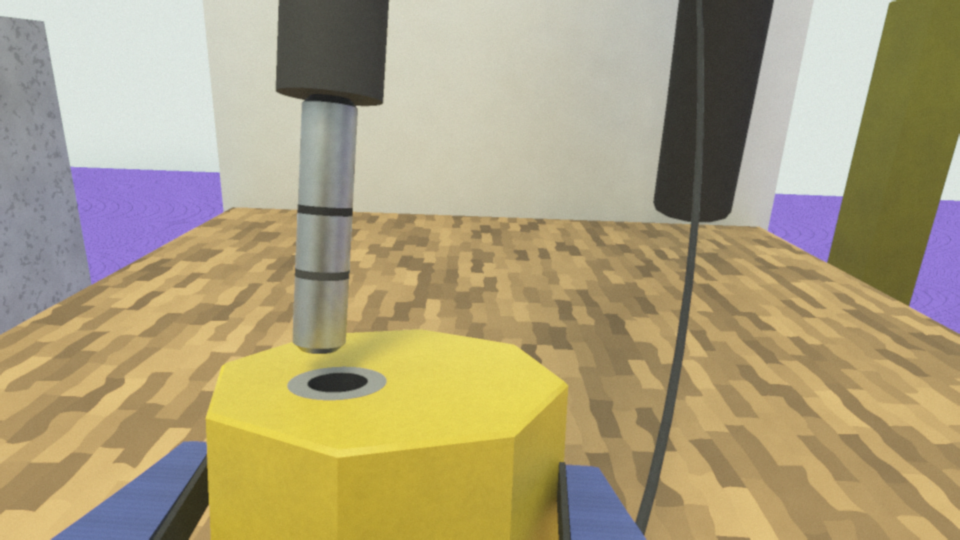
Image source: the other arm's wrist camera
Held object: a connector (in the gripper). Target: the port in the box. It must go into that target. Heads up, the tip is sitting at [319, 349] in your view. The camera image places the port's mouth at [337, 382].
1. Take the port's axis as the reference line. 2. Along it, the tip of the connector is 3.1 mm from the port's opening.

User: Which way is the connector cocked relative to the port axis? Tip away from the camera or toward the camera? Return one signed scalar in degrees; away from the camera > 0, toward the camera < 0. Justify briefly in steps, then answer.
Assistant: Tip at [319, 349]
30 mm back along its center line: [330, 97]
If it were straight, that would be at [316, 96]
The difference has a component of 0.2 px away from the camera
At about 1.1 px/mm, that's 0.2 / 1.1 = 0.2 mm
Its tail end leans asin(0.2 / 30) = 0° that way
Final answer: 0

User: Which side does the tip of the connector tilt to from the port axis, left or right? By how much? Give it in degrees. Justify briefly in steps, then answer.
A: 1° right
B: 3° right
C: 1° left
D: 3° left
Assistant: Tip at [319, 349]
30 mm back along its center line: [330, 97]
If it were straight, that would be at [316, 96]
The difference has a component of 14.2 px right
At about 9.0 px/mm, that's 14.2 / 9.0 = 1.6 mm
Its tail end leans asin(1.6 / 30) = 3° that way, so its tip points left
Final answer: D

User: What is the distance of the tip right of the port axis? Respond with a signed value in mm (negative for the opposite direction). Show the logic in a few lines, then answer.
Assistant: Tip at [319, 349], port at [337, 382]
Gap along the axis ≈ 3.1 mm
Pushed straight in, it lands at [319, 373]
Its miss has a component of 18.5 px left
Scale that way ≈ 8.56 px/mm
Offset = 18.5 / 8.56 = 2.2 mm
Final answer: -2.2

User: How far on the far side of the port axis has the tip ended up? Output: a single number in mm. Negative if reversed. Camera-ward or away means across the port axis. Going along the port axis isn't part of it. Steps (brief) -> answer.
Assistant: Tip at [319, 349], port at [337, 382]
Gap along the axis ≈ 3.1 mm
Pushed straight in, it lands at [319, 373]
Its miss has a component of 10.1 px away from the camera
Scale that way ≈ 2.74 px/mm
Offset = 10.1 / 2.74 = 3.7 mm
Final answer: 3.7

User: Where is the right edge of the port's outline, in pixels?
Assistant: [367, 380]

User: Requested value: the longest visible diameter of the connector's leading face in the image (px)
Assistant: 37 px

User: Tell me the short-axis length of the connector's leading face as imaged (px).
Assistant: 10 px

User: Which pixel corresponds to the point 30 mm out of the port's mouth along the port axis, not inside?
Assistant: [336, 122]

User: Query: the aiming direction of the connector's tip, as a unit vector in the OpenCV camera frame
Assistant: [-0.08, 0.99, 0.13]

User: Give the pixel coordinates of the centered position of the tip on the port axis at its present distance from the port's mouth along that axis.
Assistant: [337, 357]
